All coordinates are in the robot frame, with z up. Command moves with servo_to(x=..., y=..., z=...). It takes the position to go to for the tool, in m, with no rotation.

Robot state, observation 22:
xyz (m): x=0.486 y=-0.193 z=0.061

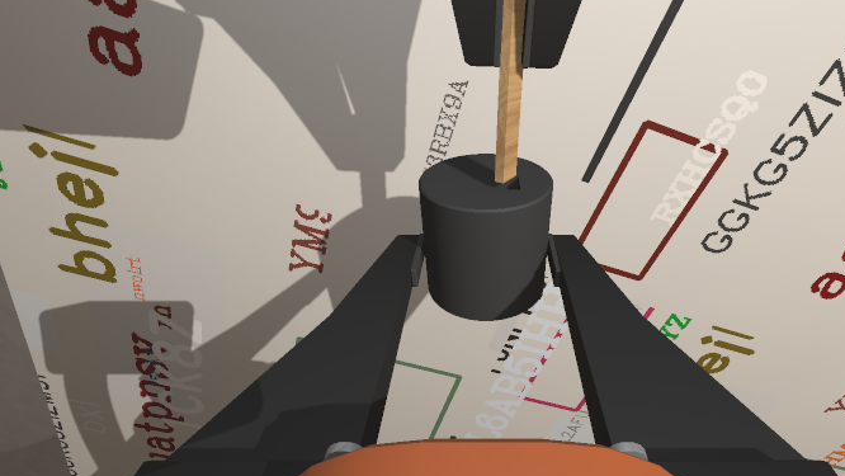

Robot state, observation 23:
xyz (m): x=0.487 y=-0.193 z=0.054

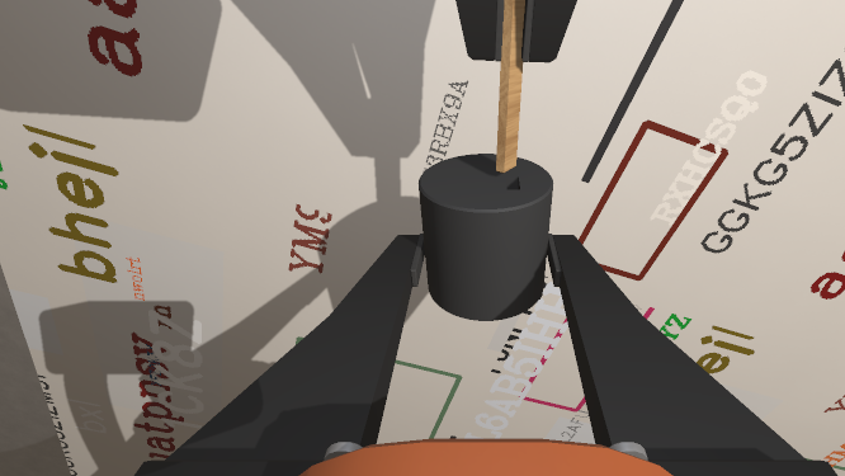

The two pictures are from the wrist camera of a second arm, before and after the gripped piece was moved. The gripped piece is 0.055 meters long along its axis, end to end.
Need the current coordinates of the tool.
x=0.487 y=-0.193 z=0.054
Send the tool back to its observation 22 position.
servo_to(x=0.486, y=-0.193, z=0.061)
